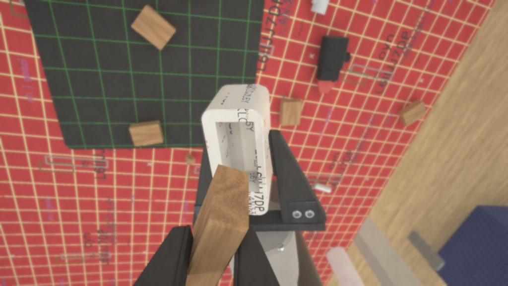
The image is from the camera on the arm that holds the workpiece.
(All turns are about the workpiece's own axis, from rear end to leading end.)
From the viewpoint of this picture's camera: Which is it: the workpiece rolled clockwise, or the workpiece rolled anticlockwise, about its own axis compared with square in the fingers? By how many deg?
21° clockwise

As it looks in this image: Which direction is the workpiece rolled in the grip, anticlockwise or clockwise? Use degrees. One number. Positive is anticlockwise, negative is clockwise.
-21

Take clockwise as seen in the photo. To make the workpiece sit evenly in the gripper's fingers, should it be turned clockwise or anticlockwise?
Anticlockwise

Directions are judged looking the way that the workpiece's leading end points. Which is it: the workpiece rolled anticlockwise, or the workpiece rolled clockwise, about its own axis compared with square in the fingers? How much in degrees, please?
21° clockwise
